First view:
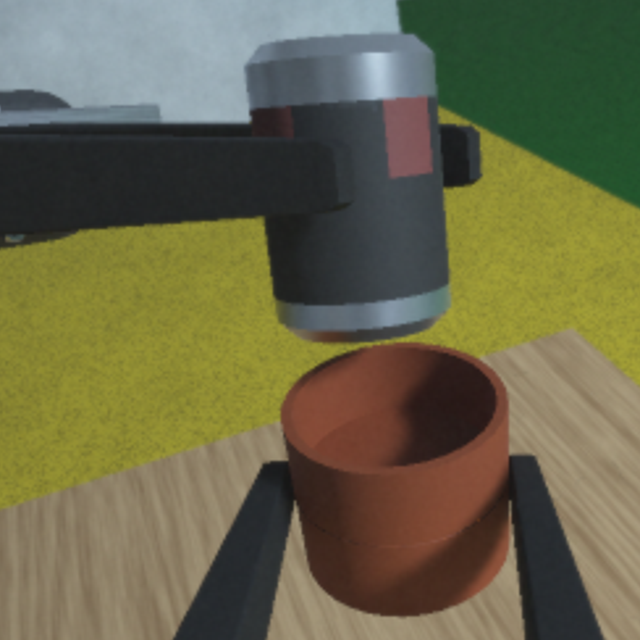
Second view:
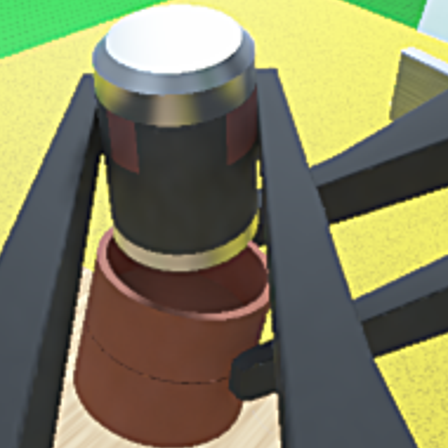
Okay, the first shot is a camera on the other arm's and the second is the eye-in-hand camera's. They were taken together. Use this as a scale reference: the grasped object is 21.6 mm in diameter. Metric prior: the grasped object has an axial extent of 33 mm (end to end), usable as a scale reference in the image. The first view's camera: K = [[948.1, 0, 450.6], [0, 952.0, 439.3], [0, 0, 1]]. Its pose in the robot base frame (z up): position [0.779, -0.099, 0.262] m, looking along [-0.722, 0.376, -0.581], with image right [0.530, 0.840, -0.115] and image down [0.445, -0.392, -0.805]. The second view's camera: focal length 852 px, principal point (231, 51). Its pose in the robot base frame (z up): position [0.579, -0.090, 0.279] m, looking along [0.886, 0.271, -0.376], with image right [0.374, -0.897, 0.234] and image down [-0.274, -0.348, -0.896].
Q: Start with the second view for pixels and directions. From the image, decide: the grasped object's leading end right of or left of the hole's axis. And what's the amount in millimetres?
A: left, 1 mm

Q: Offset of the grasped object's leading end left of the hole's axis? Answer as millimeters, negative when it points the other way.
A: 1

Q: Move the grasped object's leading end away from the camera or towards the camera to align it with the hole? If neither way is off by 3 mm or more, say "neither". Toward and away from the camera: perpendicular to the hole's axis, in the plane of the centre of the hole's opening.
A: away

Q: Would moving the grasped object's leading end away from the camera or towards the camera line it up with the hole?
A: away

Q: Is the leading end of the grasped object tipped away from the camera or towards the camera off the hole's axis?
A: away

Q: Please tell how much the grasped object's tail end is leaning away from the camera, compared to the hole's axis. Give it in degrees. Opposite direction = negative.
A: -13

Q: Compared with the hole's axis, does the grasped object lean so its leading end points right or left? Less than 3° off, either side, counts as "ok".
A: right

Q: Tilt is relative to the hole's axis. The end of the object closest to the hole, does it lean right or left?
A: It leans right.

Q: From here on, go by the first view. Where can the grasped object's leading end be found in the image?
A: (366, 326)

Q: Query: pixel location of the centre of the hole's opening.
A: (394, 402)

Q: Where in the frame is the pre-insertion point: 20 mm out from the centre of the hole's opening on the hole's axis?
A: (379, 257)

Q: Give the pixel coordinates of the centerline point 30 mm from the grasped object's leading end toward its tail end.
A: (340, 67)

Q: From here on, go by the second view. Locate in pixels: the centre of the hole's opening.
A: (187, 261)

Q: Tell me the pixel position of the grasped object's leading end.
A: (186, 228)

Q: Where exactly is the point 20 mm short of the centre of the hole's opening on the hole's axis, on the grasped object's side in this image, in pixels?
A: (213, 148)

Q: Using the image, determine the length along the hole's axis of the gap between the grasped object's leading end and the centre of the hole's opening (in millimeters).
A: 9 mm

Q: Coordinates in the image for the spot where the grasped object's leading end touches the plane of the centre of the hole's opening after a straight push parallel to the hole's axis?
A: (174, 277)

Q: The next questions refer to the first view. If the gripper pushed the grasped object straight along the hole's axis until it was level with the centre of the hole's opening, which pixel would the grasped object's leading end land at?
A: (372, 384)

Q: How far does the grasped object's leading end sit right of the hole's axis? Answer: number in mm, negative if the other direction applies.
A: -2
